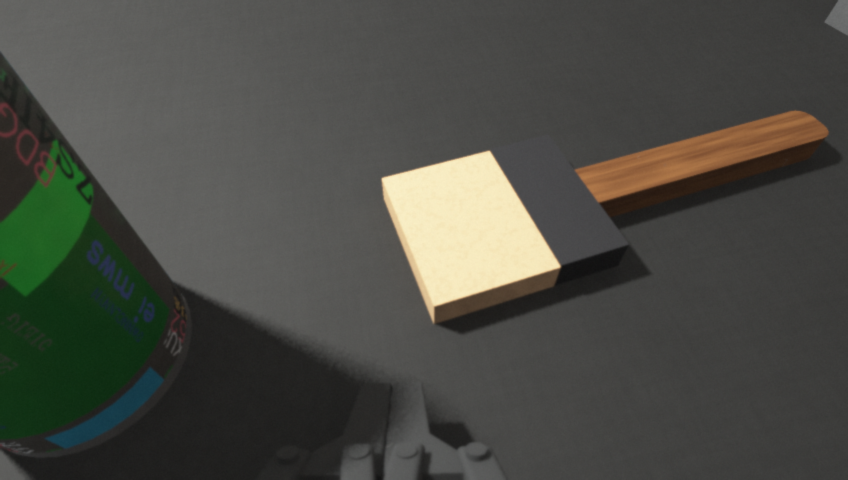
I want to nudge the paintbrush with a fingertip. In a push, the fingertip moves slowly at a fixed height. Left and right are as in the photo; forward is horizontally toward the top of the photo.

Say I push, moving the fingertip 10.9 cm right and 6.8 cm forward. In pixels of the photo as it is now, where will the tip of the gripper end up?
(699, 221)

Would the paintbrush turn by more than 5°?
No
